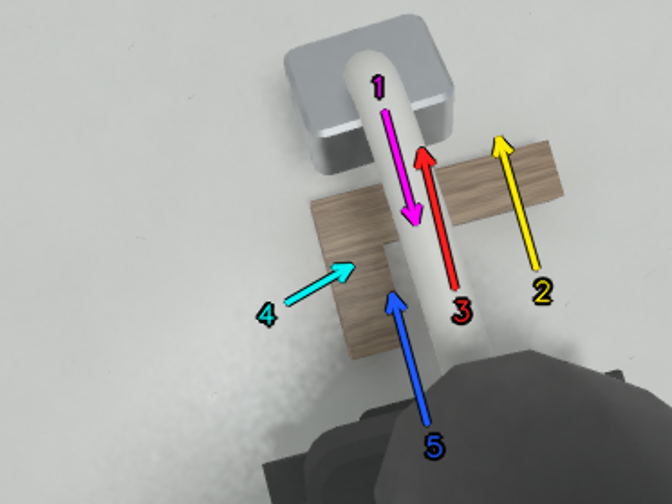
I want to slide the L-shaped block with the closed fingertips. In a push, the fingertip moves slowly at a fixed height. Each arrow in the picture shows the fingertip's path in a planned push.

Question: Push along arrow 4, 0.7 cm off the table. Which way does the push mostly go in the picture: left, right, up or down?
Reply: right

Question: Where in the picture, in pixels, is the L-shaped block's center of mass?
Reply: (413, 230)

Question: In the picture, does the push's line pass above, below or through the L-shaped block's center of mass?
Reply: Through it

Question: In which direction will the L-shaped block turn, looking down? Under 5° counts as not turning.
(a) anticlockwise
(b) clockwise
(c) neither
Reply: c
